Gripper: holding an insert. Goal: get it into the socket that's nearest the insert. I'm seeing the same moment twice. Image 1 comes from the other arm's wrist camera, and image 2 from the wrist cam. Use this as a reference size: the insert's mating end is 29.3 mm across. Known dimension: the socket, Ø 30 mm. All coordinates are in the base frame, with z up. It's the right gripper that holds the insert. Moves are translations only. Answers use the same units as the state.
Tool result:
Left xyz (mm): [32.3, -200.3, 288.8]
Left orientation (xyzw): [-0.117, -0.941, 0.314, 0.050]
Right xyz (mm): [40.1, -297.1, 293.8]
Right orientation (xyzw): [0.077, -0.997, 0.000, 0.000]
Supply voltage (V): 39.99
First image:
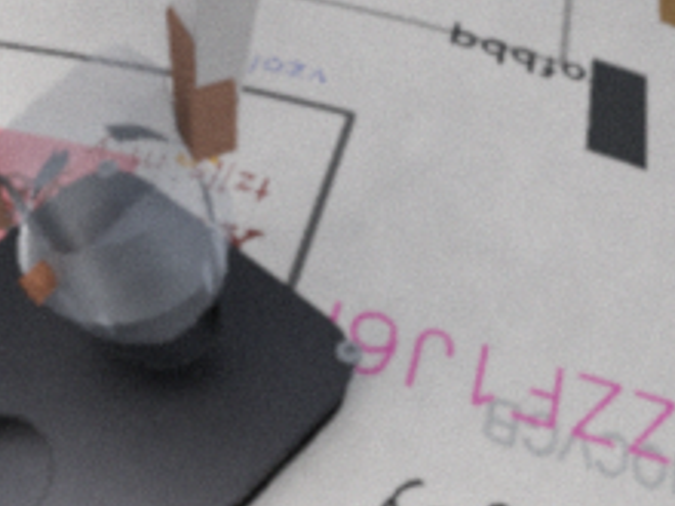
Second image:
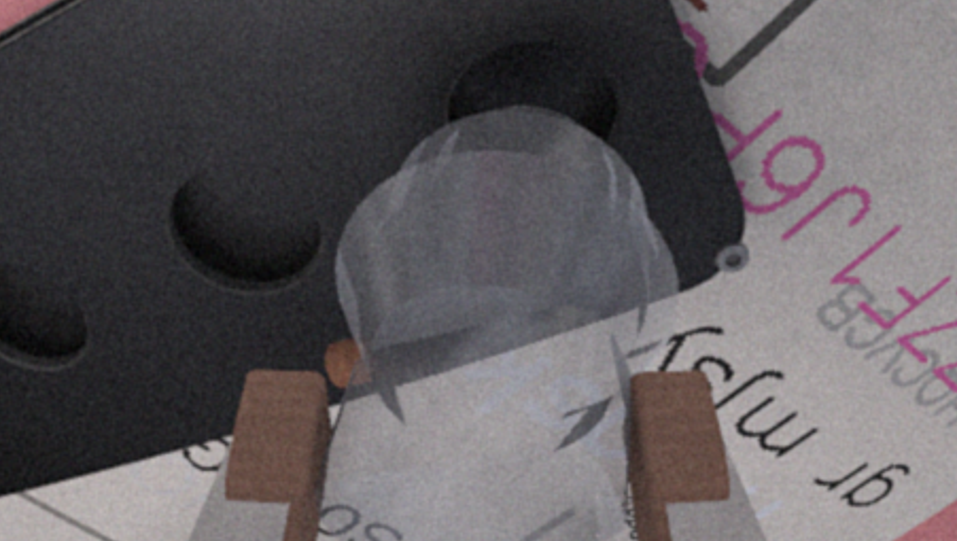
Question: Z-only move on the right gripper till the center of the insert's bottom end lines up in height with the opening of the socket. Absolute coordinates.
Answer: [40.1, -297.1, 278.3]
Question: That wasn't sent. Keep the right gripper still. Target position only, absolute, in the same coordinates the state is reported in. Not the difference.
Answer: [40.1, -297.1, 293.8]
